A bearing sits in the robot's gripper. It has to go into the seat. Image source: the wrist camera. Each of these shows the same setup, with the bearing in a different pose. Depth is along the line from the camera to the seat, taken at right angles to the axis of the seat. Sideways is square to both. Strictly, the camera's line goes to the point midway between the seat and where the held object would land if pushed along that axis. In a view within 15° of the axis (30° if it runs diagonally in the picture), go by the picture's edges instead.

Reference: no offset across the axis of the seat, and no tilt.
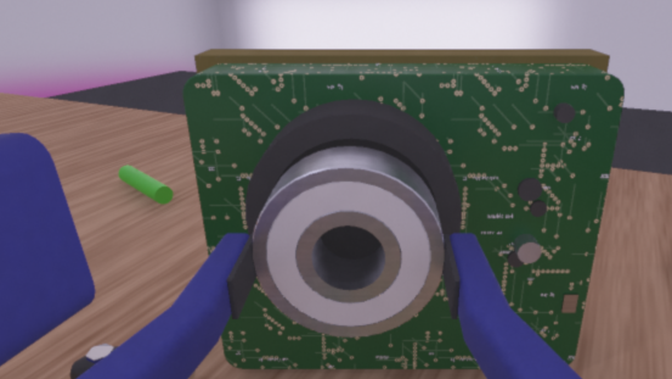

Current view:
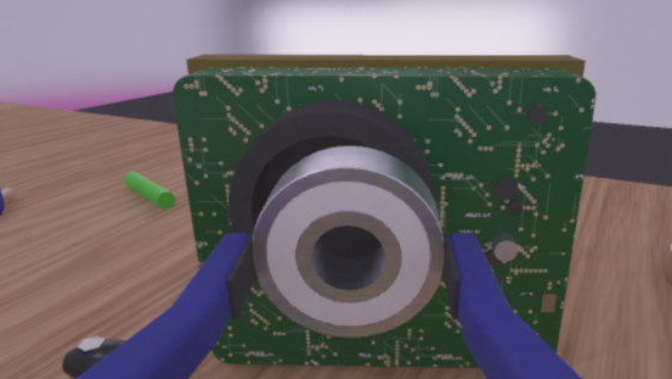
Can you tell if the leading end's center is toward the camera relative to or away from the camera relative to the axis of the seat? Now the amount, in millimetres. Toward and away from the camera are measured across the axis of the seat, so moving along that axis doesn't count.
Toward, 2 mm
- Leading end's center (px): (352, 230)
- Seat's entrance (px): (331, 215)

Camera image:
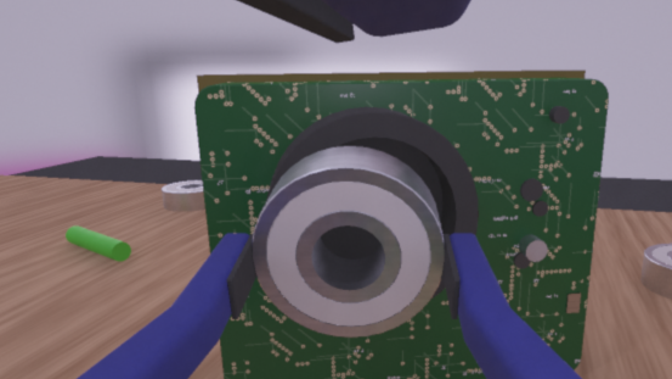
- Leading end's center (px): (352, 230)
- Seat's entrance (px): (374, 221)

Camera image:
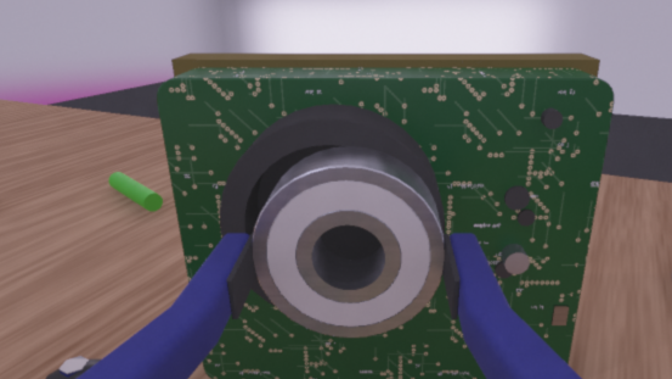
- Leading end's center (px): (352, 230)
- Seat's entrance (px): (332, 230)

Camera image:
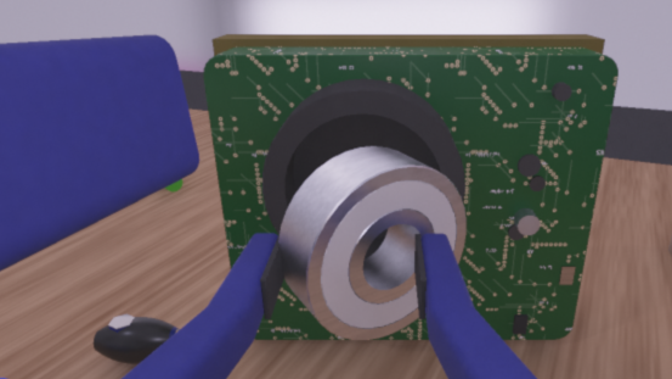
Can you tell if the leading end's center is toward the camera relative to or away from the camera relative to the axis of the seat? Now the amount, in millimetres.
Away, 3 mm
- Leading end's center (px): (360, 231)
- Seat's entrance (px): (363, 192)

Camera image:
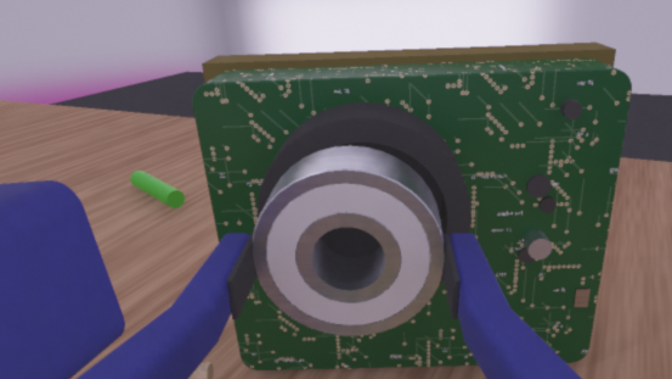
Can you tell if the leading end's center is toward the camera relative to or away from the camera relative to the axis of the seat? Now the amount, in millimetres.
Toward, 1 mm
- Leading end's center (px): (352, 229)
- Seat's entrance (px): (364, 222)

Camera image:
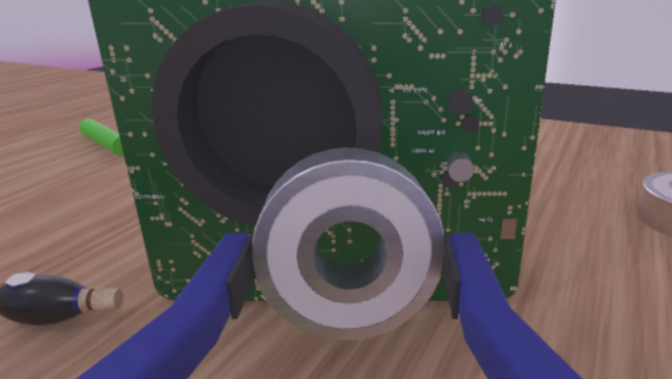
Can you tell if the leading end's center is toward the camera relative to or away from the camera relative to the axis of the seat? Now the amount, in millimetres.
Away, 16 mm
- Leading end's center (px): (348, 233)
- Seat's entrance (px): (267, 128)

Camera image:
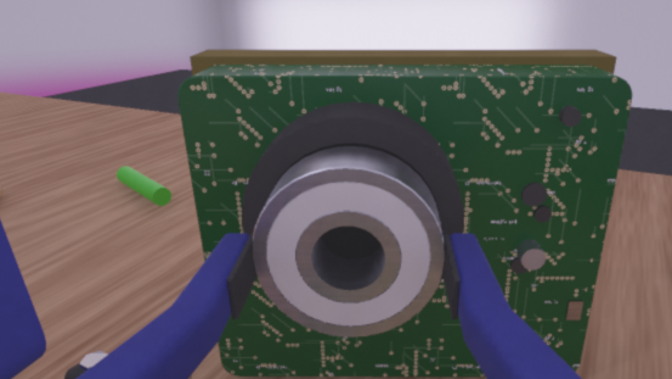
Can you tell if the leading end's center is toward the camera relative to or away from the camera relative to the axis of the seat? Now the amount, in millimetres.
0 mm
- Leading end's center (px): (352, 230)
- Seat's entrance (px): (353, 226)
